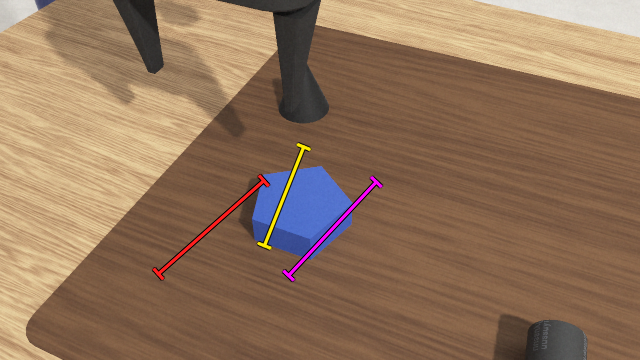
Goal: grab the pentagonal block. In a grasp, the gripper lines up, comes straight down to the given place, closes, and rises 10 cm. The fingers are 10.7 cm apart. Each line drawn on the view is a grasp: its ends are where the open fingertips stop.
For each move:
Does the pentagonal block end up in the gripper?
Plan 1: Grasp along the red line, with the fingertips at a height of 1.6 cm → No
